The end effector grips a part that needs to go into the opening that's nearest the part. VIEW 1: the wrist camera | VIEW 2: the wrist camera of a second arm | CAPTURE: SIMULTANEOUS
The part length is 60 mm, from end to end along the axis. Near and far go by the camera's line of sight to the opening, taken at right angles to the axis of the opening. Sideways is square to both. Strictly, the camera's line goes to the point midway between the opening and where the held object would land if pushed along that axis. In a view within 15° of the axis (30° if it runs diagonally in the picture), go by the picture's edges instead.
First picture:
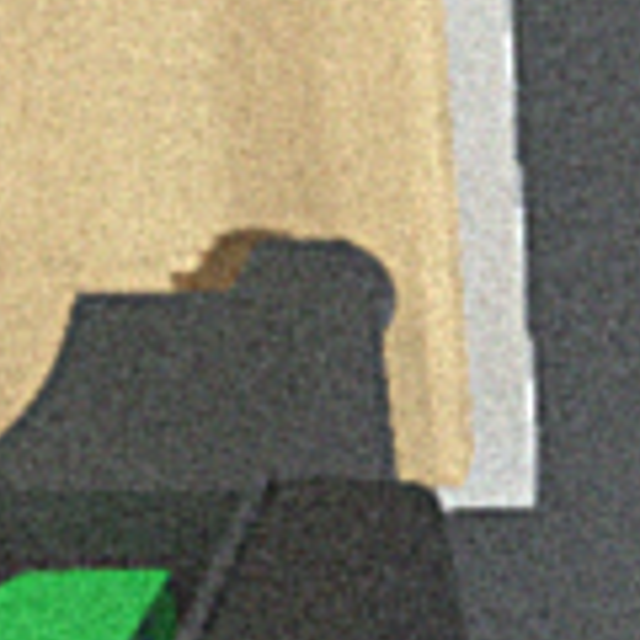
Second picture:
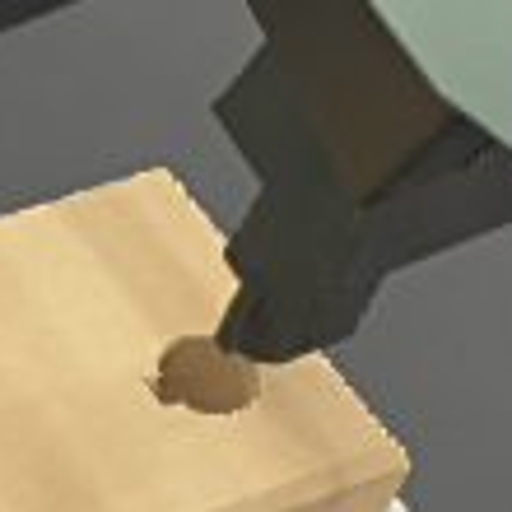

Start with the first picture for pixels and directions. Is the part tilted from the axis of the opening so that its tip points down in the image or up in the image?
up
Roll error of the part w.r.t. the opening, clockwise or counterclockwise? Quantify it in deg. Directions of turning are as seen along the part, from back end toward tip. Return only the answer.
0°
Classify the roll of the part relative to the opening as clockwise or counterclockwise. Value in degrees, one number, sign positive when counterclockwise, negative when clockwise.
0
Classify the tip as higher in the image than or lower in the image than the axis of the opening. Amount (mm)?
0.4 mm higher
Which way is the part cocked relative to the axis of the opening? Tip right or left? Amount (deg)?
6° right
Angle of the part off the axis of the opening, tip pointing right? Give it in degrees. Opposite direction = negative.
6
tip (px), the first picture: [339, 291]
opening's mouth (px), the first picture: [260, 293]
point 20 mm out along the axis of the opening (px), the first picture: [192, 374]
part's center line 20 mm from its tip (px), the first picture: [244, 447]
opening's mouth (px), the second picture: [208, 374]
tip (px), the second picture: [266, 328]
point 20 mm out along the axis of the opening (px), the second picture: [296, 157]
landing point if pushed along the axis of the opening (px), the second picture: [256, 352]
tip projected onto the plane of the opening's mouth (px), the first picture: [344, 283]
